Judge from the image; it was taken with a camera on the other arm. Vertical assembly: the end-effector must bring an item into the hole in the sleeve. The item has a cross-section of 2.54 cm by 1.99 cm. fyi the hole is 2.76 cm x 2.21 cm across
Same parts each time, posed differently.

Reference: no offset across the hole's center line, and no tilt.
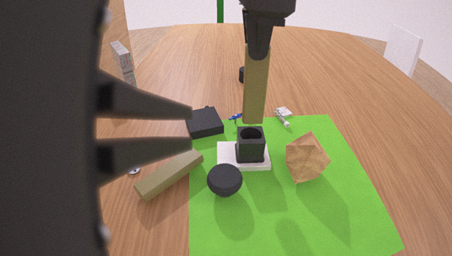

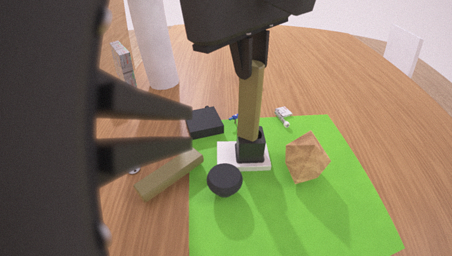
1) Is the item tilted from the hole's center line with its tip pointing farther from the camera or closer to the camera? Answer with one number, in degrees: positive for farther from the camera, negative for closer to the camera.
-2
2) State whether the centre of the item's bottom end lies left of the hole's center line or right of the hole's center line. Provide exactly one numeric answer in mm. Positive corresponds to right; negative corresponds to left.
-4.2
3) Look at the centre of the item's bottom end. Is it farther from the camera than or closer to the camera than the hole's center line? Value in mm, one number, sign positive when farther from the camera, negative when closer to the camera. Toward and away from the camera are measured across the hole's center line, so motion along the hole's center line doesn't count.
-4.7
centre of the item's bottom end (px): (247, 136)
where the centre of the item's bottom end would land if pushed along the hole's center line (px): (247, 136)

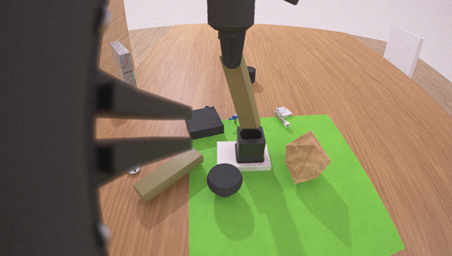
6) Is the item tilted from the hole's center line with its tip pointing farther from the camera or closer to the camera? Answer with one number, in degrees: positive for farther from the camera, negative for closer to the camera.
-6
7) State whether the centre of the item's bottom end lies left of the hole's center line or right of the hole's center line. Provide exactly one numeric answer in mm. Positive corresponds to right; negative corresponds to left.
-1.1
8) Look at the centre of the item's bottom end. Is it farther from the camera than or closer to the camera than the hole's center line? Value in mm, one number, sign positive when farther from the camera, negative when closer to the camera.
3.2
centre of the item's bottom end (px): (250, 126)
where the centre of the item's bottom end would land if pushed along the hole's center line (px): (250, 132)

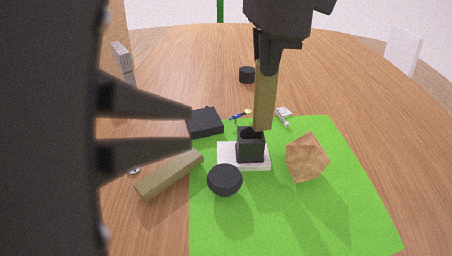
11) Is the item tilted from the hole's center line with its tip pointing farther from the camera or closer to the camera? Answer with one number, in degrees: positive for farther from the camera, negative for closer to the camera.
4
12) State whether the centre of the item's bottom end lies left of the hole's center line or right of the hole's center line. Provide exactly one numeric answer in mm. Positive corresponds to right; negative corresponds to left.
12.6
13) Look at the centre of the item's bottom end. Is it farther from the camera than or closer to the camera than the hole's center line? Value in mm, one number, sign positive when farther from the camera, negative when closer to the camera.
14.9
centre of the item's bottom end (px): (261, 127)
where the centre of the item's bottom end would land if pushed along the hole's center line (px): (261, 128)

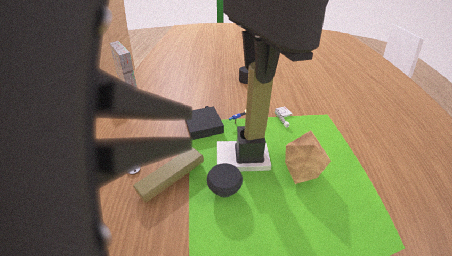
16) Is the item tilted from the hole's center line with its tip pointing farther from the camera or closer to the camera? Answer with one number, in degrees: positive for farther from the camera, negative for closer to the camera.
3
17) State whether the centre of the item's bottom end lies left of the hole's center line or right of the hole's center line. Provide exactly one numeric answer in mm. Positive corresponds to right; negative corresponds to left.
4.3
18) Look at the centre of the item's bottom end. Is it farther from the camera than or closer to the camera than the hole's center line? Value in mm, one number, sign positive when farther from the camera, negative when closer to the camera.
-3.3
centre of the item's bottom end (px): (254, 135)
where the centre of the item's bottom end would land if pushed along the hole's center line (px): (254, 136)
